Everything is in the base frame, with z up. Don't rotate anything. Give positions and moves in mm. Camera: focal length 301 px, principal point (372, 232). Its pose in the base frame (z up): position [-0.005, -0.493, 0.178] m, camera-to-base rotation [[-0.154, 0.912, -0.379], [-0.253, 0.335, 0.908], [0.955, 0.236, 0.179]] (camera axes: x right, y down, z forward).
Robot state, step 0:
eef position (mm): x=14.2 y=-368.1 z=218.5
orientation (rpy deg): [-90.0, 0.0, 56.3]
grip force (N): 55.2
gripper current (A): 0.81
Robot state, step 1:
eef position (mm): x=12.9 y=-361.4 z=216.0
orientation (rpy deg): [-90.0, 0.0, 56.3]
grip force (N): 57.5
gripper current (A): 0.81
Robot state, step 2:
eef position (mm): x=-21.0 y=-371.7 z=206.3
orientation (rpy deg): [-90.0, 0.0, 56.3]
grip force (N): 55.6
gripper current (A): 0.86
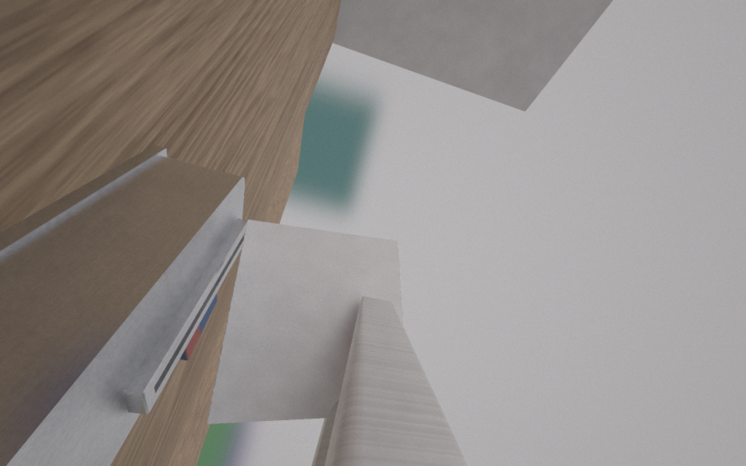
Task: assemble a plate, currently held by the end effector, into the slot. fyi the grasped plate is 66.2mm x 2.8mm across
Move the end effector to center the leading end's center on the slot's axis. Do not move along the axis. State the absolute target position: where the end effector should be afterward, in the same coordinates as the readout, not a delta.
x=-24.9 y=-370.9 z=206.3
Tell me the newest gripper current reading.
0.86 A
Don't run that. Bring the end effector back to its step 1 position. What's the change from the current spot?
x=33.9 y=10.3 z=9.7
